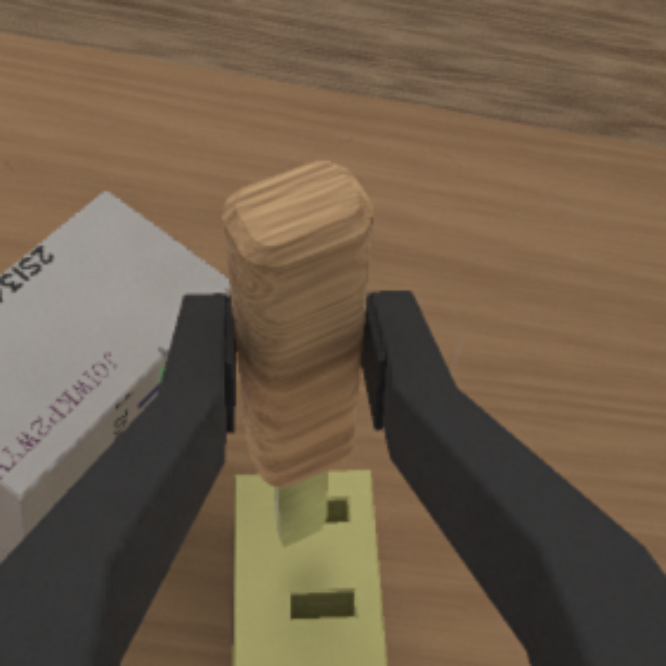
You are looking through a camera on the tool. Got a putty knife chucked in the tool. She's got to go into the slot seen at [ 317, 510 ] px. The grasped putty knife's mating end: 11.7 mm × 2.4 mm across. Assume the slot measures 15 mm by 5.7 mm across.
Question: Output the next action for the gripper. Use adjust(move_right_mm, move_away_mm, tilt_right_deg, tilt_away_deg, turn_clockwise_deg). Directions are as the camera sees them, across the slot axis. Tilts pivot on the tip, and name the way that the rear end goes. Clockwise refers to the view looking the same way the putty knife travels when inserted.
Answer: adjust(3.9, 9.0, 0, 0, 24)
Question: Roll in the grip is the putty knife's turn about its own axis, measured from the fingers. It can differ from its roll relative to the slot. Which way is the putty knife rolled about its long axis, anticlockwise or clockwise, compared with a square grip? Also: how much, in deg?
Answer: anticlockwise, 24°
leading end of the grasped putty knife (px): [301, 536]
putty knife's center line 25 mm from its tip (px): [301, 495]
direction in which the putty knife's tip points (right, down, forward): [0.00, 0.62, 0.78]
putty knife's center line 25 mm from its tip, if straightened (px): [301, 495]
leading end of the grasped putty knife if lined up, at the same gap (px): [318, 500]
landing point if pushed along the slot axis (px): [301, 547]
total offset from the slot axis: 9.8 mm
